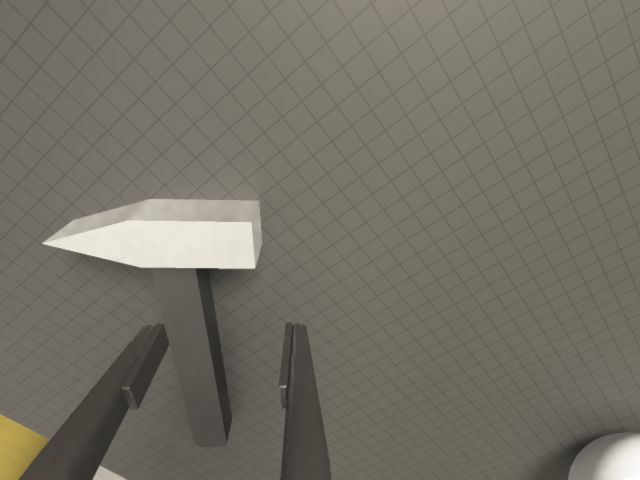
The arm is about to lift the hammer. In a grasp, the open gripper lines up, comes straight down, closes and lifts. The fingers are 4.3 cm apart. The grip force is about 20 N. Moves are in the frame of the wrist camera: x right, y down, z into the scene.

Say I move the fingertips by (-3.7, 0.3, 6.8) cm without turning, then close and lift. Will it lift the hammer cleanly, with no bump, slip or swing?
Yes.

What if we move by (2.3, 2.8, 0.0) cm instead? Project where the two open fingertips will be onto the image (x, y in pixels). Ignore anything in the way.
(229, 411) and (348, 410)
